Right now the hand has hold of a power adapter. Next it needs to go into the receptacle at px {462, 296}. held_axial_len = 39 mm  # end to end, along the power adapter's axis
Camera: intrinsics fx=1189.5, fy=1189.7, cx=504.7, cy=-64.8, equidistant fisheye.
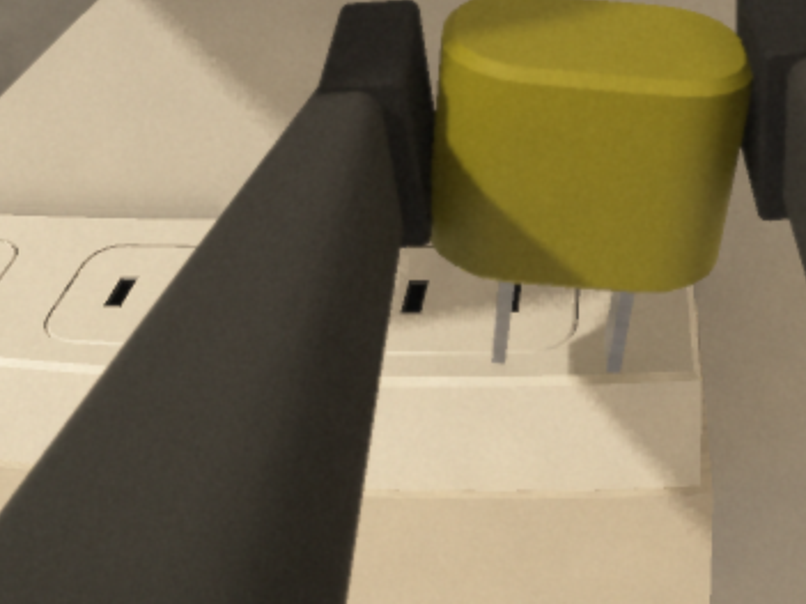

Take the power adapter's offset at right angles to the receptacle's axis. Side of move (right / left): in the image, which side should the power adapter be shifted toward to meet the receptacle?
Left

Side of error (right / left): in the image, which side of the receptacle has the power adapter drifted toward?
Right

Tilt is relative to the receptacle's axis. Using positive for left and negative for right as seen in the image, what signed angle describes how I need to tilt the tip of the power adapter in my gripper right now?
-10°

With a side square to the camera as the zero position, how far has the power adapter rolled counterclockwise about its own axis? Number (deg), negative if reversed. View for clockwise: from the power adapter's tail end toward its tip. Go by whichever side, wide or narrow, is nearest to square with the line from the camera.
+5

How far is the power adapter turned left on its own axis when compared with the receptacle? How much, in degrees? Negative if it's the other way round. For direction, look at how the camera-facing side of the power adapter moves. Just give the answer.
-3

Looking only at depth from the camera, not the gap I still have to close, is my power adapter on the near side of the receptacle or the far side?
It's on the near side.

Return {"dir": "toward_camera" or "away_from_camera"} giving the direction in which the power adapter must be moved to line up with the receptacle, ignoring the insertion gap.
{"dir": "away_from_camera"}
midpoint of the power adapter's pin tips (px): x=555, y=352
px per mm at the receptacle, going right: 7.6
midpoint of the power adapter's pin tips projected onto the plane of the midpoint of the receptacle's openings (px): x=559, y=401
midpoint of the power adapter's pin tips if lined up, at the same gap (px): x=456, y=250
